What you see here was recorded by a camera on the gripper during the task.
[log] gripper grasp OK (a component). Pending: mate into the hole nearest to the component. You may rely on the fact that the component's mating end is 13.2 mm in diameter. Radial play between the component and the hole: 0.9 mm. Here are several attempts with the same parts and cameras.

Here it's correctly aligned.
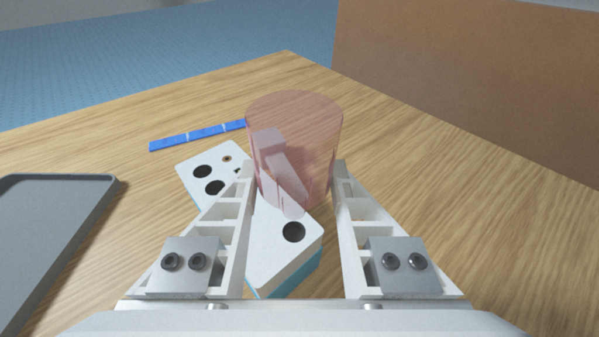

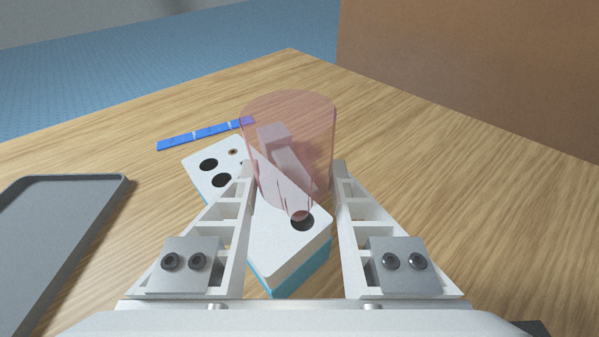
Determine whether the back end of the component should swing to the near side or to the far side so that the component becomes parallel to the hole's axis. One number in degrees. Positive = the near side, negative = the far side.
0
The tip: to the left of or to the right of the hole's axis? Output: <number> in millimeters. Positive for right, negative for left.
-2.4
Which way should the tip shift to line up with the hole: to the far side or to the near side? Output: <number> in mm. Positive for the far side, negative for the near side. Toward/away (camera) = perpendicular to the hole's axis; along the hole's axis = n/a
4.1
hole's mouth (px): [302, 220]

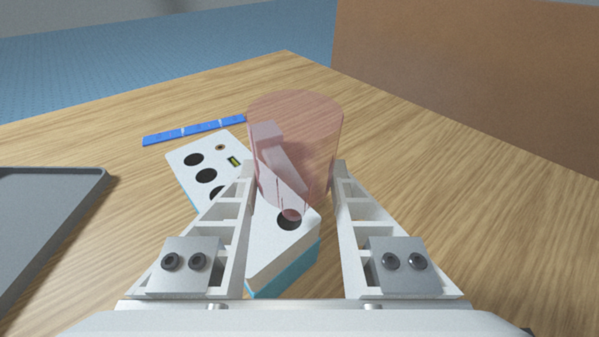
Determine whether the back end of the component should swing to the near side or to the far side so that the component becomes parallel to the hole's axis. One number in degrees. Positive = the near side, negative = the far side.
-1
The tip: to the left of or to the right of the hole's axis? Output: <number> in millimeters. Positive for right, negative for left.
2.6
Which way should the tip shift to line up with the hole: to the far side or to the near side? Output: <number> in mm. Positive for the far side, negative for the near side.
1.5
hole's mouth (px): [289, 219]

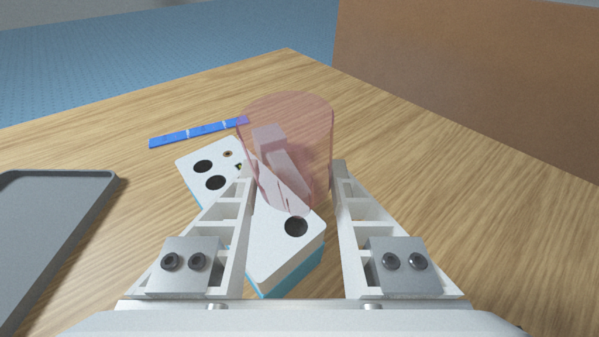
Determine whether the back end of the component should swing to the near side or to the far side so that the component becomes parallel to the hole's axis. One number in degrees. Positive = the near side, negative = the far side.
-3
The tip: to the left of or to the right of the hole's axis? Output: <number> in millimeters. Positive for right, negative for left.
2.0
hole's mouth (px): [296, 226]

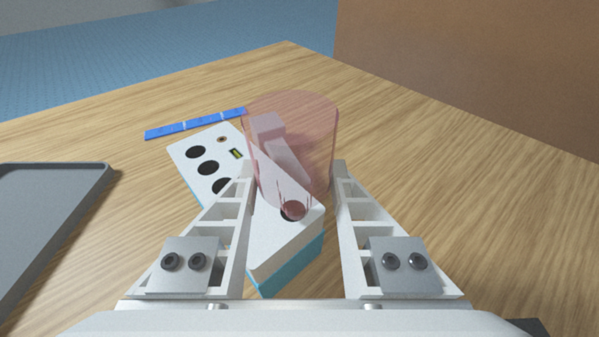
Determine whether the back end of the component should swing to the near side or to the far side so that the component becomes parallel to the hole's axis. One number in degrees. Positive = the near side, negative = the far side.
0
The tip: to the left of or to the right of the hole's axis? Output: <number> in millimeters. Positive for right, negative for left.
2.2
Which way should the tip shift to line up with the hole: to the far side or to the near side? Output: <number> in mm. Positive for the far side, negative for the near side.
3.5
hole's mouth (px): [292, 210]

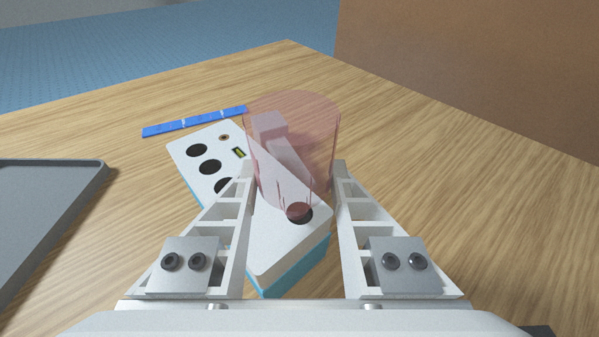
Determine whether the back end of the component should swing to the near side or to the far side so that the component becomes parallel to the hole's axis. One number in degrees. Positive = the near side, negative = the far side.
0
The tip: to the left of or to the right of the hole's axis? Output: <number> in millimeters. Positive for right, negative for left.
-2.3
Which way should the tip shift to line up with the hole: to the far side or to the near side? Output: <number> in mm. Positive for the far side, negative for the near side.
-0.7
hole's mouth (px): [299, 212]

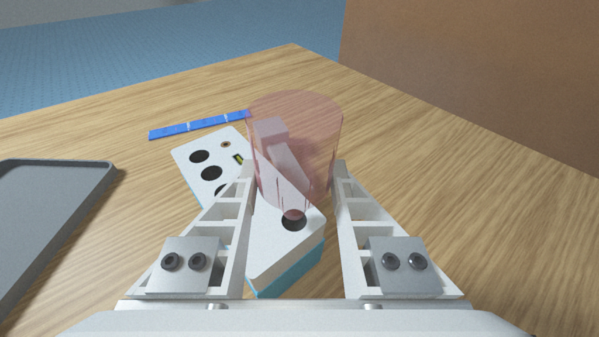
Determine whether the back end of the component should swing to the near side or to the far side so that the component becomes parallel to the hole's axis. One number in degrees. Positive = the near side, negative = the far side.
0
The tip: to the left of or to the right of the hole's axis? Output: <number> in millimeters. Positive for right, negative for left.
0.0
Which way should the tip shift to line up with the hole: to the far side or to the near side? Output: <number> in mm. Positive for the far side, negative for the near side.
-0.1
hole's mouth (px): [294, 219]

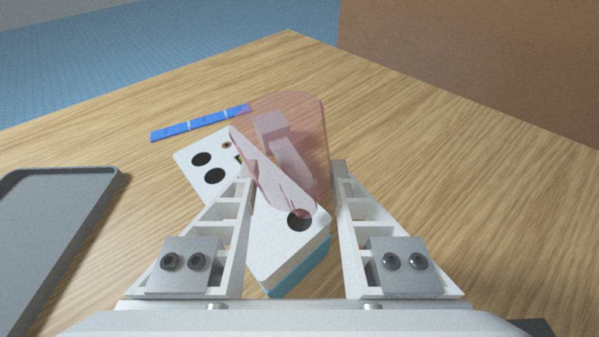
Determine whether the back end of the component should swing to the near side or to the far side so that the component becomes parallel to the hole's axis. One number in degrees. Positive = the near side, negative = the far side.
2
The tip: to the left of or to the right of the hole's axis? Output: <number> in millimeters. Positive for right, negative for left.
4.3
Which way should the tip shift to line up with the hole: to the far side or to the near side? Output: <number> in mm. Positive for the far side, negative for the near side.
-1.1
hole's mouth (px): [299, 219]
